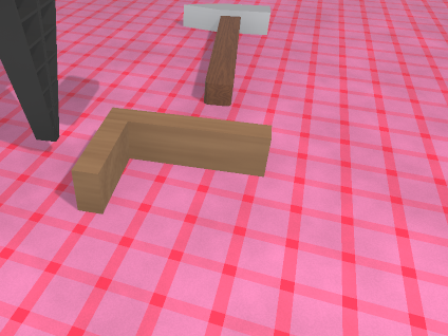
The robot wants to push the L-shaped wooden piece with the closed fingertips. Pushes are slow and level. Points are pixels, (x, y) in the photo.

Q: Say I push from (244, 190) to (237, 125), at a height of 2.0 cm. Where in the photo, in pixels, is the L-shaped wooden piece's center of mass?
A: (159, 148)

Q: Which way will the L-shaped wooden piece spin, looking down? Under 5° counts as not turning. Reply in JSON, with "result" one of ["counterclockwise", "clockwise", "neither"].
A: {"result": "counterclockwise"}
